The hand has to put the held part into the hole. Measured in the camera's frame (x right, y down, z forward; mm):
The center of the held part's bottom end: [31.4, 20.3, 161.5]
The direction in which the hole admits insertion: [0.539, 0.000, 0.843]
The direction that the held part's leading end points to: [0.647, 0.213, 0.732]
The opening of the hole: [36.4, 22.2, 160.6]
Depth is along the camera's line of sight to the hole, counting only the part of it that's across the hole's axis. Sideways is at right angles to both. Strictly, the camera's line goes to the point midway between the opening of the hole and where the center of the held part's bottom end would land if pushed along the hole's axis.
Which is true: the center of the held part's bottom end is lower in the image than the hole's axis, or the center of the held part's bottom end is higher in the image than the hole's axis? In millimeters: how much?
higher, 3.3 mm
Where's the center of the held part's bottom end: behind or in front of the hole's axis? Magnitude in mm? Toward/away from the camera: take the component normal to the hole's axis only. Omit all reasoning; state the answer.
behind, 3.8 mm
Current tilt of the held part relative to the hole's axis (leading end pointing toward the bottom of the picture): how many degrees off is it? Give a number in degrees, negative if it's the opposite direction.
15
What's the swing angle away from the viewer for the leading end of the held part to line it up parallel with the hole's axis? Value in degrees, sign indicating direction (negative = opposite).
4
